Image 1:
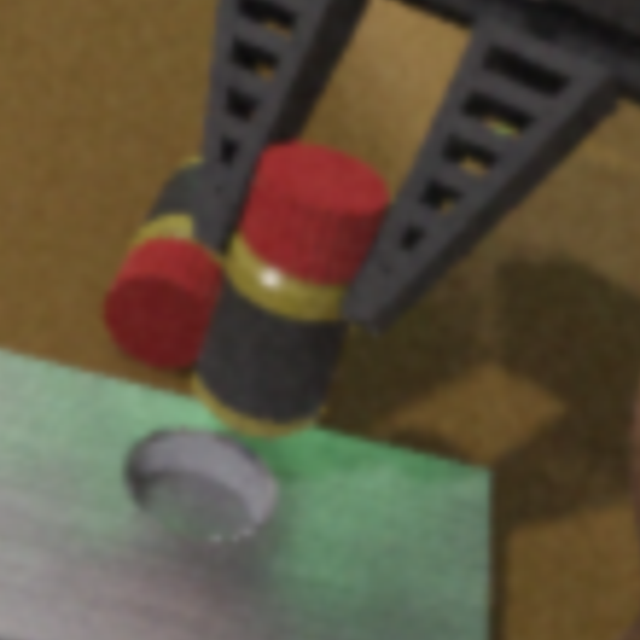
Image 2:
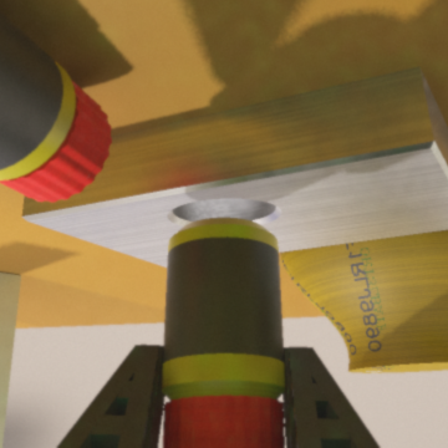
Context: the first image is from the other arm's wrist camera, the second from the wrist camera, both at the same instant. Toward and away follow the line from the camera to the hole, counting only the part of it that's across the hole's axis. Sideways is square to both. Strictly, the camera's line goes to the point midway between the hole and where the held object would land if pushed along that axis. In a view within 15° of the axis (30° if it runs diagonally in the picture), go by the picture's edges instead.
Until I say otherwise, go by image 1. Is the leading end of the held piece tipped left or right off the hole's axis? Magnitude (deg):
Left, 1 degree
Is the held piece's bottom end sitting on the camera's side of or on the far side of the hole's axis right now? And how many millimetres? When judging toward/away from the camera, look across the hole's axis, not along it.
Far side, 12.4 mm
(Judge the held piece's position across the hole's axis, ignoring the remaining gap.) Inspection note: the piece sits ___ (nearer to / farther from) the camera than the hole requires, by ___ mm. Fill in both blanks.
Farther from, 12.4 mm
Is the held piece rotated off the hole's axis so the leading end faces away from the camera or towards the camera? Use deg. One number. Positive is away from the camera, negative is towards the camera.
-7
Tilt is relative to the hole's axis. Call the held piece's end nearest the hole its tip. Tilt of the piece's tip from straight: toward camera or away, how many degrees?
Toward, 7°
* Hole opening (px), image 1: [200, 481]
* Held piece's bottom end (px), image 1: [252, 404]
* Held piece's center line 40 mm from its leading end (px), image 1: [323, 183]
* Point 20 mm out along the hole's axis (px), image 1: [229, 384]
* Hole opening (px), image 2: [224, 215]
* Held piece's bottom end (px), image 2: [223, 233]
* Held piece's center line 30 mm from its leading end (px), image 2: [223, 411]
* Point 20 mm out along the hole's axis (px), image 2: [227, 315]
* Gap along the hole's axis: 7.1 mm
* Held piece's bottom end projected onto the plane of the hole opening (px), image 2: [222, 197]
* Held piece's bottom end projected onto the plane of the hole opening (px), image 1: [242, 437]
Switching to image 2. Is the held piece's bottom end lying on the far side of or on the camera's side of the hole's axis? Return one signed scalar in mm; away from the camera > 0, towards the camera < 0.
-13.1
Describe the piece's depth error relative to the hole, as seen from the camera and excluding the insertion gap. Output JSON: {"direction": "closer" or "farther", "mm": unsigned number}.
{"direction": "closer", "mm": 13.1}
